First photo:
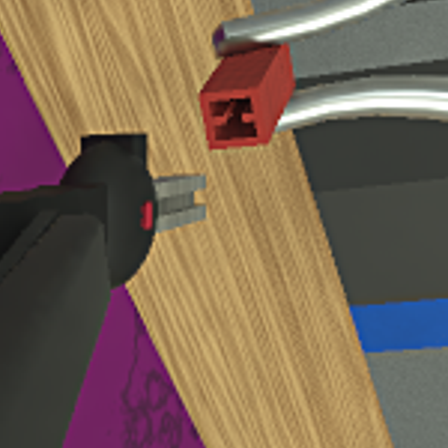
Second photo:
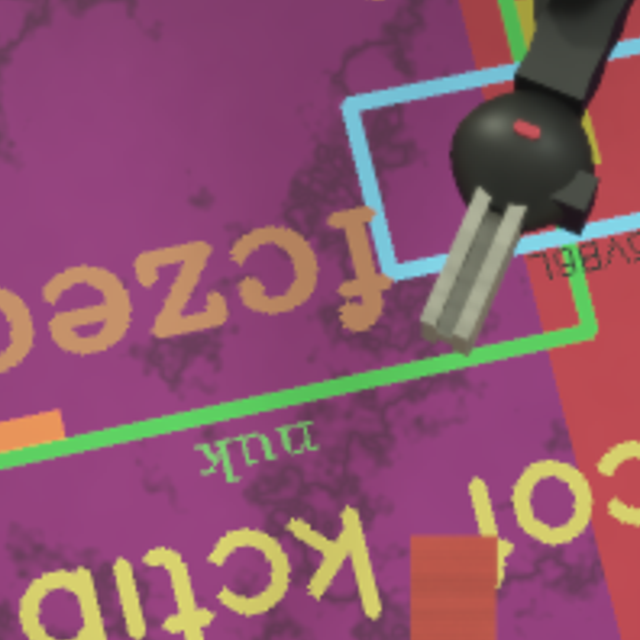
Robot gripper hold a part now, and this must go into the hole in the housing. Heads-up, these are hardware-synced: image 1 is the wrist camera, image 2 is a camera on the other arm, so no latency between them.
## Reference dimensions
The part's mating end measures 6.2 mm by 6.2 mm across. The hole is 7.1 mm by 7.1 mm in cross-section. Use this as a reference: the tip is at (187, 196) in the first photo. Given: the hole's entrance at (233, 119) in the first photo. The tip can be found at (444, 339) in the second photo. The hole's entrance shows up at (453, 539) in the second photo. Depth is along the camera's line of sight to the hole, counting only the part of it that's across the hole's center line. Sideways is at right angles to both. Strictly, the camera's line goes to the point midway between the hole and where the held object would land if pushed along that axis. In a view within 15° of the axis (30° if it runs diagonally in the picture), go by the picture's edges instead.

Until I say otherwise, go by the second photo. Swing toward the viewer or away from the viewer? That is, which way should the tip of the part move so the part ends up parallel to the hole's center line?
Away
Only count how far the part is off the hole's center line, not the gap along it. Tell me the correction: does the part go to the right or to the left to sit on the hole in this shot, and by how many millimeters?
To the right, 1 millimeter
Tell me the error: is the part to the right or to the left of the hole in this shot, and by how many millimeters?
To the left, 1 millimeter
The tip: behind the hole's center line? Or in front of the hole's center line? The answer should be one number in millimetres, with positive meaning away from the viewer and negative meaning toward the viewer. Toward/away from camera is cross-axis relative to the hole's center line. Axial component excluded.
1
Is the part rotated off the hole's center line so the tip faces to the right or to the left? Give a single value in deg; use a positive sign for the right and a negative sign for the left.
-23
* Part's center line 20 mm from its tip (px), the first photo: (120, 212)
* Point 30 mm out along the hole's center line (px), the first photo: (182, 208)
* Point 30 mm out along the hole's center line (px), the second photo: (455, 285)
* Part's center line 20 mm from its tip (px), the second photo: (510, 189)
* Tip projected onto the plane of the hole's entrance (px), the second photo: (443, 539)
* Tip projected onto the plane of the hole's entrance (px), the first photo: (227, 127)
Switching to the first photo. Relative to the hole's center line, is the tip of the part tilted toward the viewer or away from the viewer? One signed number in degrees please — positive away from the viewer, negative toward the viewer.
15
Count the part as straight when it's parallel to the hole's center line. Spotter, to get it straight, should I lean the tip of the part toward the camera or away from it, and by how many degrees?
Toward the camera, 15°
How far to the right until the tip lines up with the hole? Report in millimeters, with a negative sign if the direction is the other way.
0
